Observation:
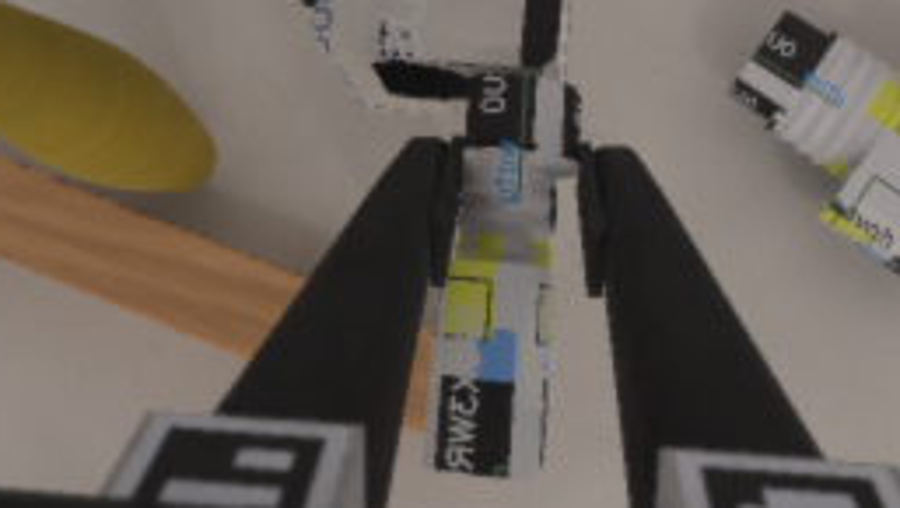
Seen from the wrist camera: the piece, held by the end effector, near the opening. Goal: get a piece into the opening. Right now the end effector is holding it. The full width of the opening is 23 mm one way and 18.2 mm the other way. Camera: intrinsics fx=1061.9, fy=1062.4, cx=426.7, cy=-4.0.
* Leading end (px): (513, 87)
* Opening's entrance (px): (416, 82)
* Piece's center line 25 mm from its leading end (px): (504, 241)
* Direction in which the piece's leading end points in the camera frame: [0.08, -0.96, 0.28]
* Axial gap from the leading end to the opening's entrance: 1.5 mm
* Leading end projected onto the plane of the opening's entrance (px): (514, 79)

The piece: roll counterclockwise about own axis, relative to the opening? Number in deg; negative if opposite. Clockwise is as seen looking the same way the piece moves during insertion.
+1

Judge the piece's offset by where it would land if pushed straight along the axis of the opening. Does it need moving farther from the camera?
Yes.

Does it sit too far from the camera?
No.

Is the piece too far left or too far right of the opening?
right

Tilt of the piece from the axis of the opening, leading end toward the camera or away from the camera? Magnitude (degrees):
4° toward

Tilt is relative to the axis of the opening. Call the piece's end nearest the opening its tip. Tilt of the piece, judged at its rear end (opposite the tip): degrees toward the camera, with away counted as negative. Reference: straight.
-4°

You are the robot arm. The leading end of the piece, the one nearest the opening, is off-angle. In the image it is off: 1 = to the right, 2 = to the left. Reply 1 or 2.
2
